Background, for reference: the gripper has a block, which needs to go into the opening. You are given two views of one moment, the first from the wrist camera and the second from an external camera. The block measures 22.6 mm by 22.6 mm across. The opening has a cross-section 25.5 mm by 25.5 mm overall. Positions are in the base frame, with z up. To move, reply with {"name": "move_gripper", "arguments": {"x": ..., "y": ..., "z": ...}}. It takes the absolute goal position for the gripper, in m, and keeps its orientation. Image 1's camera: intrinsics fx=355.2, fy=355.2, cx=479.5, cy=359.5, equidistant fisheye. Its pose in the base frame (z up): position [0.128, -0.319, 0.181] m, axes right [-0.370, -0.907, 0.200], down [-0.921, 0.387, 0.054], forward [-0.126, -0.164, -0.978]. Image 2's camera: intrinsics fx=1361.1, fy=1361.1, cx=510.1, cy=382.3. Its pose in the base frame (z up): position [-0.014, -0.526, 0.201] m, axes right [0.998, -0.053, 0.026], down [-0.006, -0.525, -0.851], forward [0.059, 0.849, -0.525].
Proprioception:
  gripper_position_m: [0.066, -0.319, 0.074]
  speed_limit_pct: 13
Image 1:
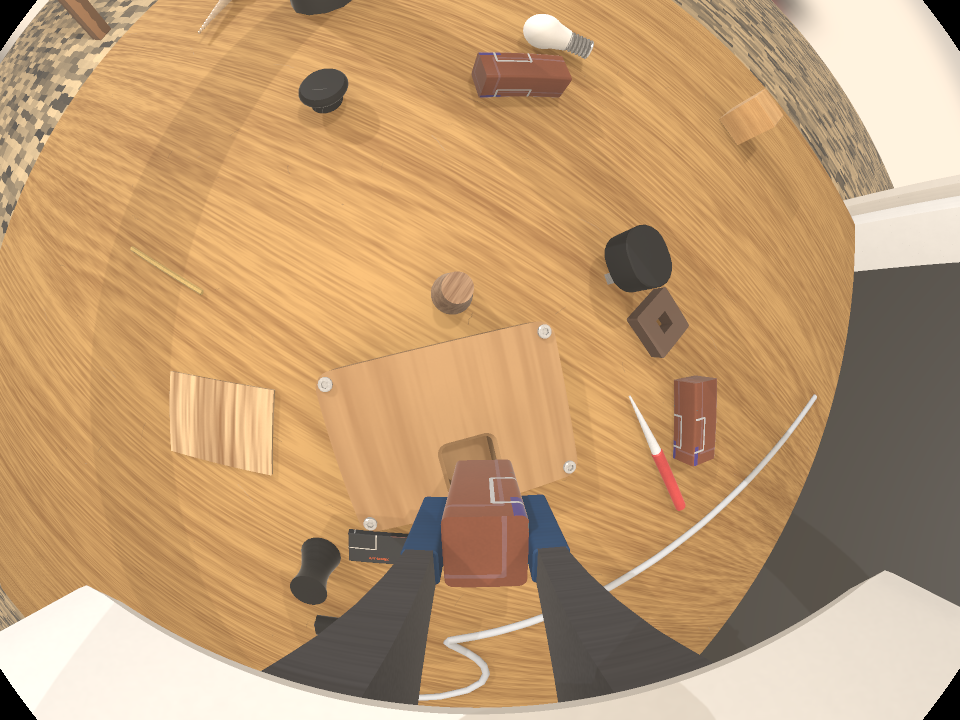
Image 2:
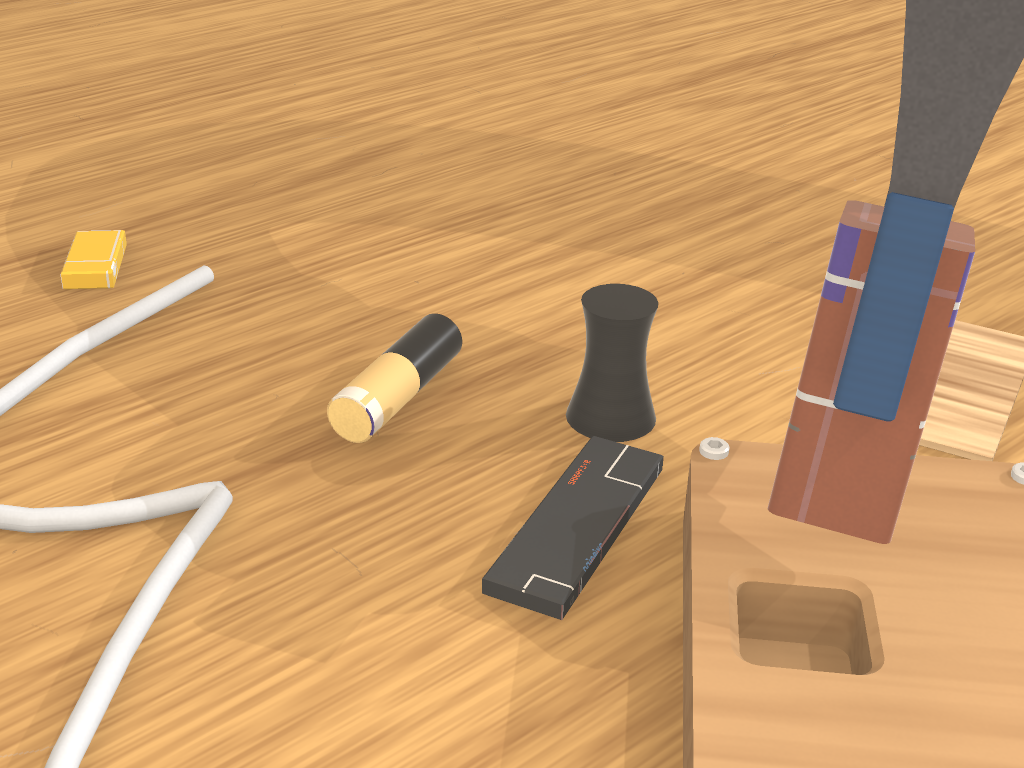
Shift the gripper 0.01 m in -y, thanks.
{"name": "move_gripper", "arguments": {"x": 0.066, "y": -0.329, "z": 0.074}}
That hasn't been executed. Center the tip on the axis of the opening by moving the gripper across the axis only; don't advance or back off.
{"name": "move_gripper", "arguments": {"x": 0.065, "y": -0.319, "z": 0.074}}
